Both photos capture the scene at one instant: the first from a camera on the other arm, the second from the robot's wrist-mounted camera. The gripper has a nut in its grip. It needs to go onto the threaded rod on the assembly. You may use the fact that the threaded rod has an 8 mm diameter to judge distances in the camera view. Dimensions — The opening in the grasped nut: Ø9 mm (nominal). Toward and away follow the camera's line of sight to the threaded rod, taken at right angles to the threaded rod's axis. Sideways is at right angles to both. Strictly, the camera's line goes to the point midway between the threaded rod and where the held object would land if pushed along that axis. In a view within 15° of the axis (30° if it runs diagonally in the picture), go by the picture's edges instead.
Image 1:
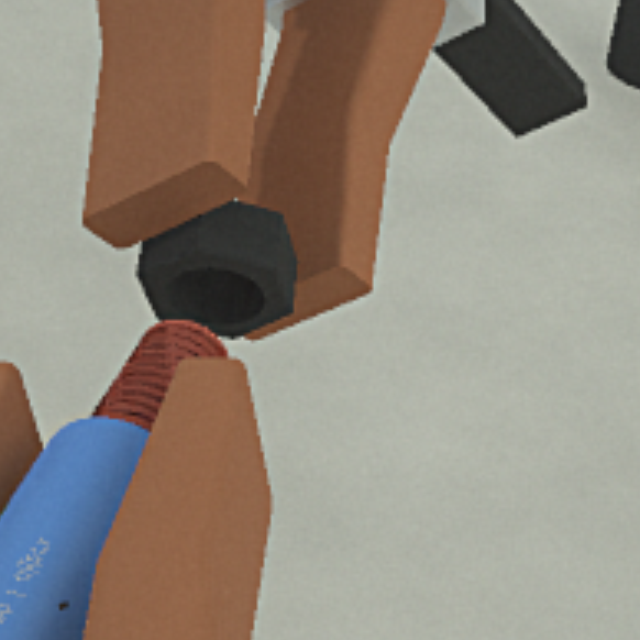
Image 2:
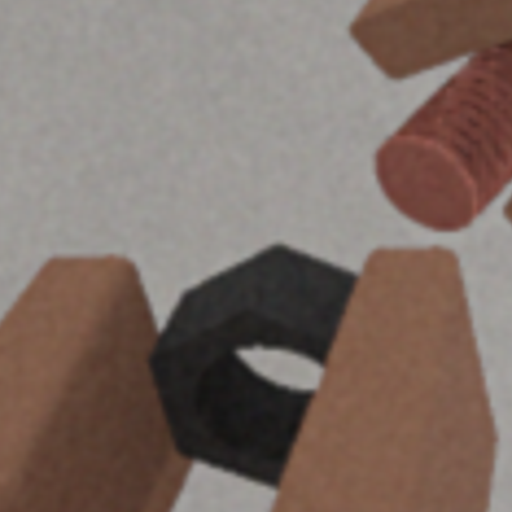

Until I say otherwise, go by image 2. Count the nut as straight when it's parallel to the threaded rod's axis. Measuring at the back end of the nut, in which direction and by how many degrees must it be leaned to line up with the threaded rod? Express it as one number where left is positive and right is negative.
+14°
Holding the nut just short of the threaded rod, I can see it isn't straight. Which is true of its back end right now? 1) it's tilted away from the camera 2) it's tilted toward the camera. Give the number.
2
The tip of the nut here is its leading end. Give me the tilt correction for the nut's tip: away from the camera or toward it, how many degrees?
Toward the camera, 16°
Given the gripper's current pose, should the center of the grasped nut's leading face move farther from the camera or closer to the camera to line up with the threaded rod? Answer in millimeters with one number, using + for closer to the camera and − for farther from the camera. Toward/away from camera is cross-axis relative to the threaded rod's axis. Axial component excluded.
+3
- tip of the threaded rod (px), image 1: (186, 354)
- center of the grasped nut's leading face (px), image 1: (216, 297)
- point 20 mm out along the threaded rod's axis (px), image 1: (256, 234)
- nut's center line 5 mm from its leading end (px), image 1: (221, 255)
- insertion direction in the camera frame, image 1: [-0.06, 0.56, -0.83]
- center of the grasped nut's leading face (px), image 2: (304, 335)
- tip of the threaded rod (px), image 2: (423, 187)
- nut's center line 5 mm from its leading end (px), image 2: (282, 387)
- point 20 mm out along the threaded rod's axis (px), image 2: (231, 381)
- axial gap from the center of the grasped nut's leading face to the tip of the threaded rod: 12 mm
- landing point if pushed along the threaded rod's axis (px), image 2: (416, 219)
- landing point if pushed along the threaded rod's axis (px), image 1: (169, 376)
